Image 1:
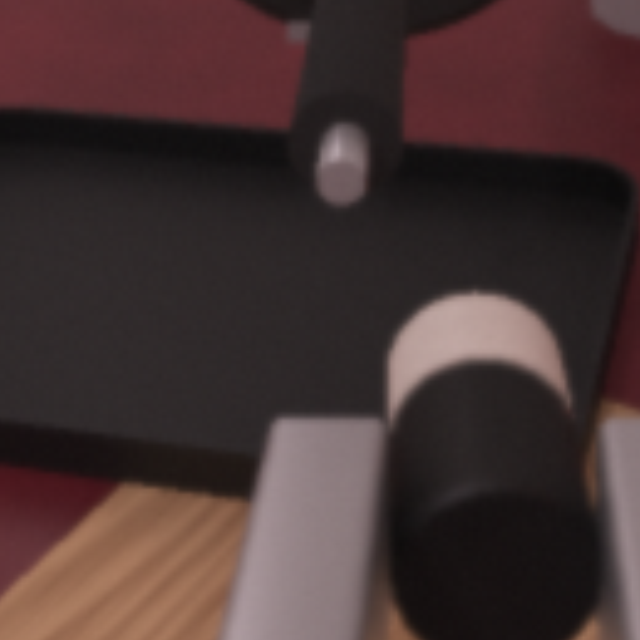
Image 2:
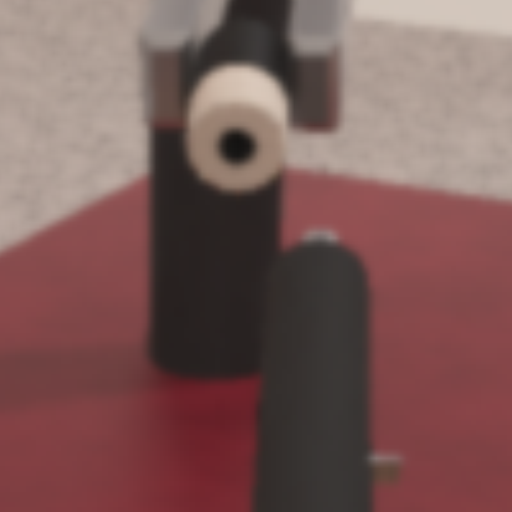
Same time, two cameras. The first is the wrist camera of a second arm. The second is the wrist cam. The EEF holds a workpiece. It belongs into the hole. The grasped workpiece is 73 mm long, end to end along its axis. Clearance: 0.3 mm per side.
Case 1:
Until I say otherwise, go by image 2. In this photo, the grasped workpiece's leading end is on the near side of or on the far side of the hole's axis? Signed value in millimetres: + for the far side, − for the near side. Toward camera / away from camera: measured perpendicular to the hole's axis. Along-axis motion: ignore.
-3.2
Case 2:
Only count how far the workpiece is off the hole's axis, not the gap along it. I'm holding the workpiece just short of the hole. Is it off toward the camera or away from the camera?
It's off toward the camera.
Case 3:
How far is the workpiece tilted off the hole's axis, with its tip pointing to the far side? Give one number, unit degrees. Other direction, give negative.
2
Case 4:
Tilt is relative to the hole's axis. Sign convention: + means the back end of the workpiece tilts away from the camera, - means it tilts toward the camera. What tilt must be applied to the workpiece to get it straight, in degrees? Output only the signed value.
+2
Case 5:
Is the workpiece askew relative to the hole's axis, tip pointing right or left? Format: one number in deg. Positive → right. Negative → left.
1
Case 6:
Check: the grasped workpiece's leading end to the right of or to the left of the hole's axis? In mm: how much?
9.5 mm right
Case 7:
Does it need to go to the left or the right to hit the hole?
left
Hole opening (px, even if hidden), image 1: (474, 371)
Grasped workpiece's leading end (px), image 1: (341, 182)
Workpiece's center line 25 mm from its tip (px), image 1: (352, 82)
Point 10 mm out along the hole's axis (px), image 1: (466, 307)
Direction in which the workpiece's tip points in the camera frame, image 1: [0.01, 0.30, -0.95]
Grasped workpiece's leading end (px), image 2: (320, 246)
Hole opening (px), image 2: (236, 147)
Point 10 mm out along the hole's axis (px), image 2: (234, 187)
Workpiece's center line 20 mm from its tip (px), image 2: (317, 343)
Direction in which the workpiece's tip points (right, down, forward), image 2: [0.02, -0.62, 0.78]
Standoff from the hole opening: 28.8 mm
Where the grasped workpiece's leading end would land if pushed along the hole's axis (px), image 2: (318, 124)
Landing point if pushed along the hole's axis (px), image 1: (331, 336)
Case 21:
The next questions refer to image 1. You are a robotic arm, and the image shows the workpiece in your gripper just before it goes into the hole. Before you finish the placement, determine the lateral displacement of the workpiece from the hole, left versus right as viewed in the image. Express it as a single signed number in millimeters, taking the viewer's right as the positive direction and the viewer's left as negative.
-9.6 mm
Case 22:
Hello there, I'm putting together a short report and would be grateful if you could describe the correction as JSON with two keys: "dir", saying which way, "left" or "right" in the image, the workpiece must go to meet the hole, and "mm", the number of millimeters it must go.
{"dir": "right", "mm": 9.6}
